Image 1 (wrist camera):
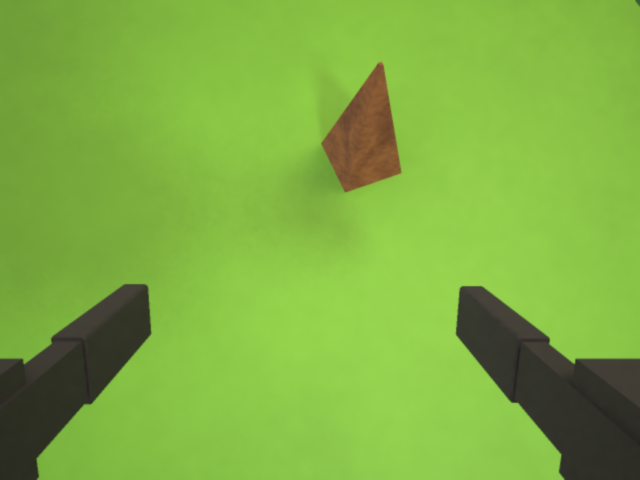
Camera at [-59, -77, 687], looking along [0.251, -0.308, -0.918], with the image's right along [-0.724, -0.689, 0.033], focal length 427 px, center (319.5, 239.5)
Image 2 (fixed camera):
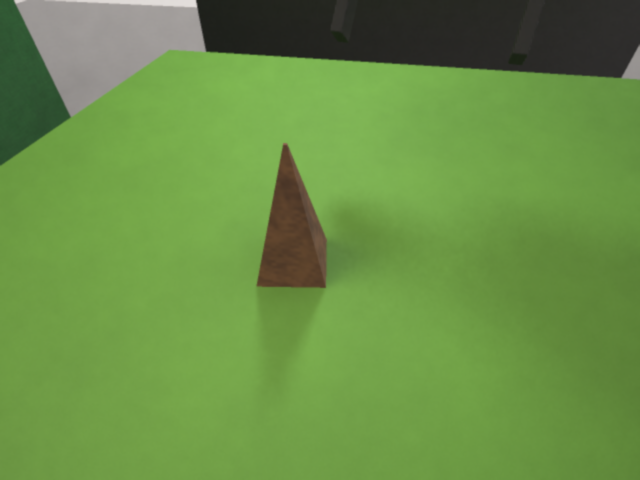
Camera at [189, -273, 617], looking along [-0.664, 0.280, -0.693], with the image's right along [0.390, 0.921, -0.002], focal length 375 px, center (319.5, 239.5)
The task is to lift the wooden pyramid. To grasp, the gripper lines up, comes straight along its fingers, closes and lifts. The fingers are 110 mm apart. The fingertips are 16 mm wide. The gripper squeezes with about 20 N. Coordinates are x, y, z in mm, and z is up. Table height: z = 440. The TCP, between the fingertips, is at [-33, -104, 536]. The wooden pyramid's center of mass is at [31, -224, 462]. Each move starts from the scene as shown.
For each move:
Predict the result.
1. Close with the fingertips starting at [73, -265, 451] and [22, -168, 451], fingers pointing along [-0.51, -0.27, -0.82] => It slips out as the fingers close.
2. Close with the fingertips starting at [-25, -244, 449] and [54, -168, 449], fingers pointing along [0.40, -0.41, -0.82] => A finger catches its edge, and pushes it aside.
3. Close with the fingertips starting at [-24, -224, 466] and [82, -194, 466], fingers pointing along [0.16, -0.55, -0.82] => It slips out as the fingers close.
